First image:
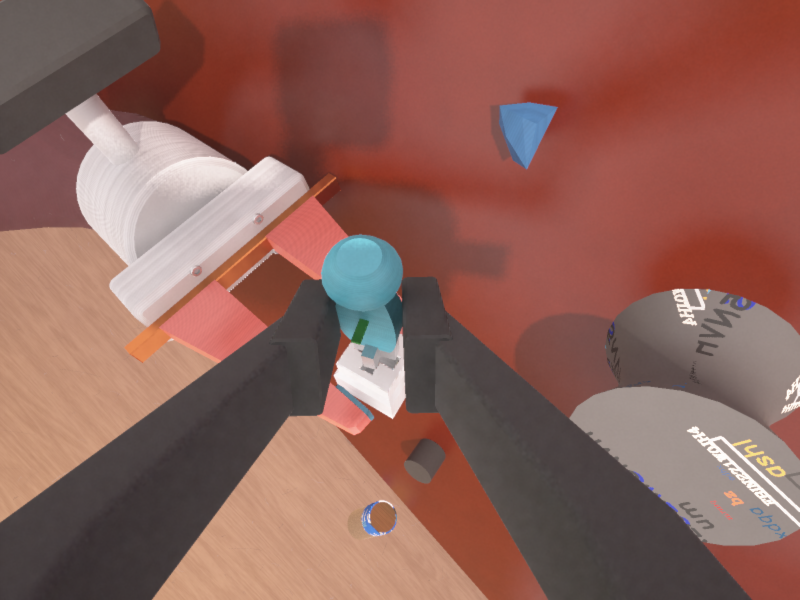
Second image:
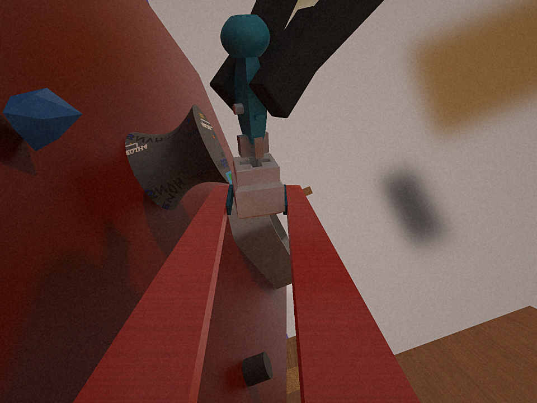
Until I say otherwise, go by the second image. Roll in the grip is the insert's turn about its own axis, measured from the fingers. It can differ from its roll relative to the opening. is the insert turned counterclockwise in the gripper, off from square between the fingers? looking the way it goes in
no
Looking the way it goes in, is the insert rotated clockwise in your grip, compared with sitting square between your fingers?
Yes
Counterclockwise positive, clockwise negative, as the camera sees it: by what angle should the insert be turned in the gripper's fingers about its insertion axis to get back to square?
19°
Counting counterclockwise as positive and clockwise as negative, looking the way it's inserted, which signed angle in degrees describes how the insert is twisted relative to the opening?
13°
